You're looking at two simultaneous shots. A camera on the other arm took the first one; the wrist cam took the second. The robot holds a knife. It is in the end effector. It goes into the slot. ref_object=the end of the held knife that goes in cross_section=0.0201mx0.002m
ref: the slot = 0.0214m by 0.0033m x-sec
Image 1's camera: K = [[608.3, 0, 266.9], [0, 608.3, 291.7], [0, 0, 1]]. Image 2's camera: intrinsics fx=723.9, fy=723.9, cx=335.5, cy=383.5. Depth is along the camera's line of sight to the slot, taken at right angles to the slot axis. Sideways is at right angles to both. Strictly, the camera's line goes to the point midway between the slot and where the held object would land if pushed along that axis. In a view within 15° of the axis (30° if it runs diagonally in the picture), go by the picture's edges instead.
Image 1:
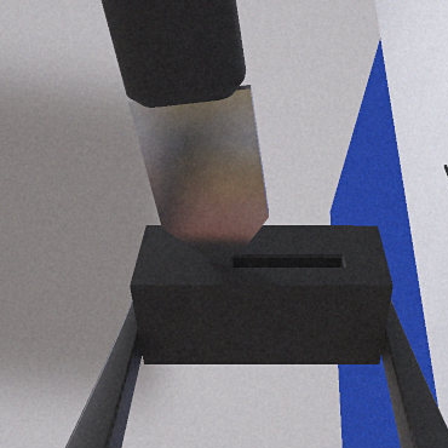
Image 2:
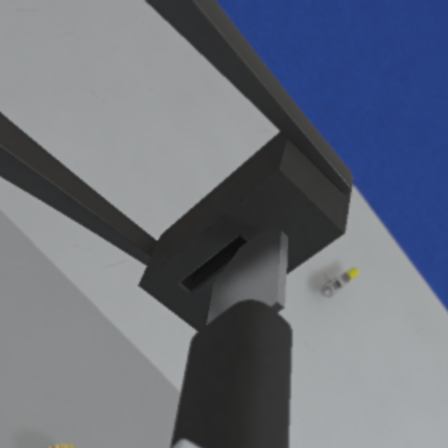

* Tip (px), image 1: [222, 255]
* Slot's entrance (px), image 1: [287, 260]
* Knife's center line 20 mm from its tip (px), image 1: [203, 160]
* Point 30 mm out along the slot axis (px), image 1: [292, 112]
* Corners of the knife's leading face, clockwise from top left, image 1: [206, 255], [239, 252], [238, 255], [205, 258]
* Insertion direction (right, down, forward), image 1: [0.00, 0.77, 0.64]
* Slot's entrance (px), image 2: [213, 265]
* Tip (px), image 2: [252, 240]
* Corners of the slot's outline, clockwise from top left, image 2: [179, 283], [239, 236], [250, 246], [190, 292]
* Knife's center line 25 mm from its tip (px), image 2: [244, 310]
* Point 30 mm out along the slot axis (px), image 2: [182, 357]
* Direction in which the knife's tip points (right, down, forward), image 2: [-0.02, -0.69, 0.73]
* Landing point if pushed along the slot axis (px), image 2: [252, 238]
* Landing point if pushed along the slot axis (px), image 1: [222, 258]
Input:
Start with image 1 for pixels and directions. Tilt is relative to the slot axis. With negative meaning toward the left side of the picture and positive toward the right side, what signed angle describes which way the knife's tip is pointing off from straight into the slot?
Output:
+7°
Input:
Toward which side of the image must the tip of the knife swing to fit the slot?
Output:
Left
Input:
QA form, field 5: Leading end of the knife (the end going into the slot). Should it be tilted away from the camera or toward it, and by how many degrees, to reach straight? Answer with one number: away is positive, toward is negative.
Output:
2°
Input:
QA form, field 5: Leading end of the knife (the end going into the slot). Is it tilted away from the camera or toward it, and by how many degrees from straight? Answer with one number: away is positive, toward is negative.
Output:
-2°
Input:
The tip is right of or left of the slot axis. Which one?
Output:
Left
